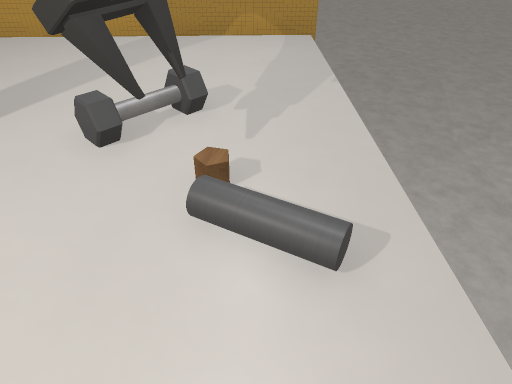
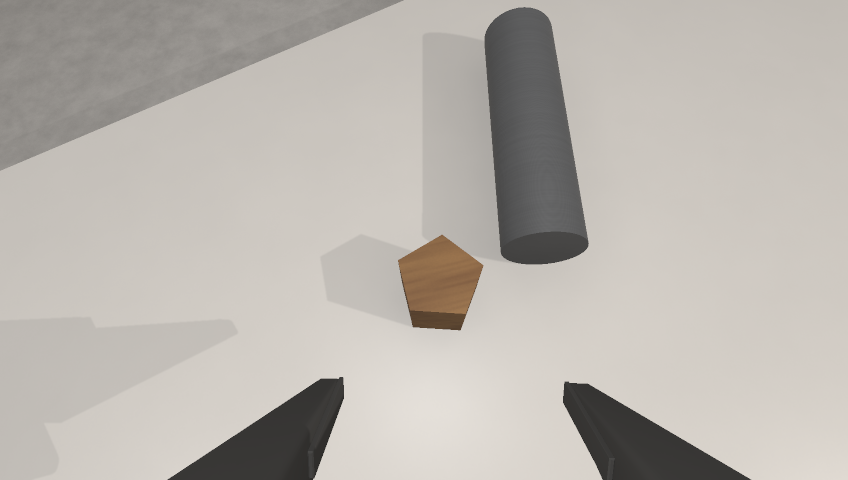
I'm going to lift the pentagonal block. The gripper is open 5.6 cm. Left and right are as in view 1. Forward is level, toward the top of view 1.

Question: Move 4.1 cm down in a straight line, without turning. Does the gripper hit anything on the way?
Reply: No
